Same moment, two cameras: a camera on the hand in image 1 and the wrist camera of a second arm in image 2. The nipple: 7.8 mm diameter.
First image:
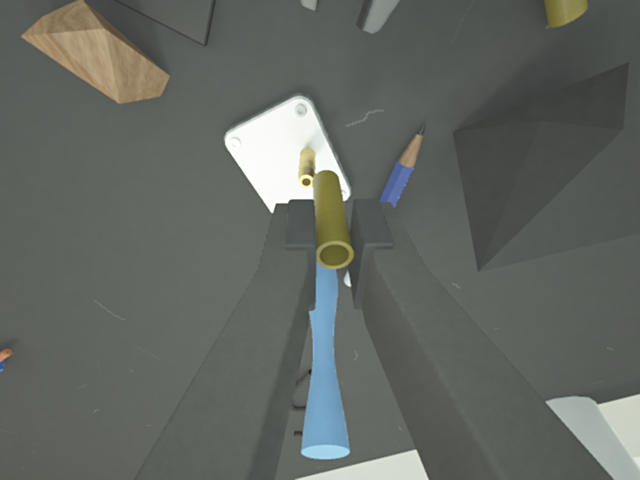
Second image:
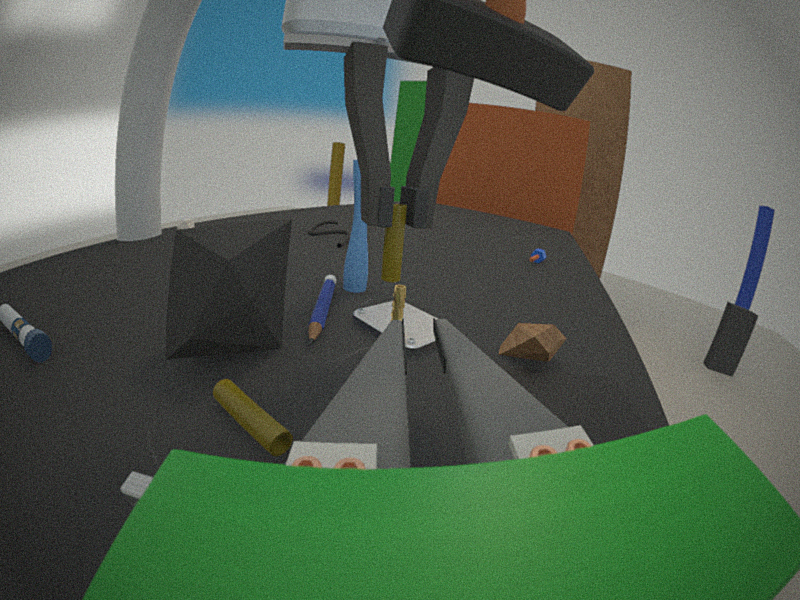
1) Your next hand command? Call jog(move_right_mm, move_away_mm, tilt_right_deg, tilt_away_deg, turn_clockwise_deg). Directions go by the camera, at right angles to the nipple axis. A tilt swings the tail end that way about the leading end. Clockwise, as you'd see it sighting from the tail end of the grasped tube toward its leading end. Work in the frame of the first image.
jog(-7.7, 3.1, -2, 0, 0)
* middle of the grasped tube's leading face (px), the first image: [325, 181]
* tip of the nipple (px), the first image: [306, 182]
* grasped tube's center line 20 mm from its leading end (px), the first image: [329, 212]
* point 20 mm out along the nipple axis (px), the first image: [304, 210]
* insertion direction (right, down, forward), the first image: [0.00, -0.66, 0.75]
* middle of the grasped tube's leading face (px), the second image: [390, 279]
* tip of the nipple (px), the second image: [400, 286]
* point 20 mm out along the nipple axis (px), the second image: [404, 252]
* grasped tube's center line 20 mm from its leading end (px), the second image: [393, 243]
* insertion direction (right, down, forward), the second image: [-0.11, 0.92, 0.37]
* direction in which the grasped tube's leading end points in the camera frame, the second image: [-0.08, 0.92, 0.38]
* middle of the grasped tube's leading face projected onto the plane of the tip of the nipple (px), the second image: [389, 288]
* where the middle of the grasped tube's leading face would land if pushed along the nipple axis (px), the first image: [325, 175]
